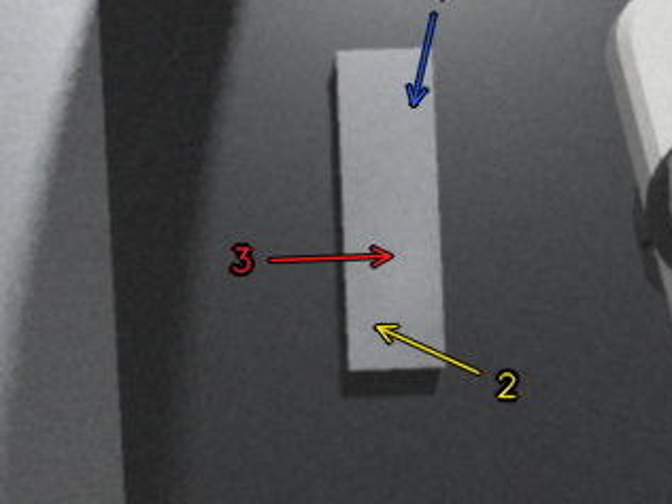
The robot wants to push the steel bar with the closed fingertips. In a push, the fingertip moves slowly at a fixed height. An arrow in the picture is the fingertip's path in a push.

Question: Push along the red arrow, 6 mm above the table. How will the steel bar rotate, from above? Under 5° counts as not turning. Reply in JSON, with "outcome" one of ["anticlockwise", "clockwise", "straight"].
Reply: {"outcome": "anticlockwise"}

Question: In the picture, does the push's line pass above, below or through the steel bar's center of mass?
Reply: Below it

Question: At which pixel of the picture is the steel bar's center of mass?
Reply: (389, 210)

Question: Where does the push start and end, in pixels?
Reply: From (270, 260) to (389, 256)
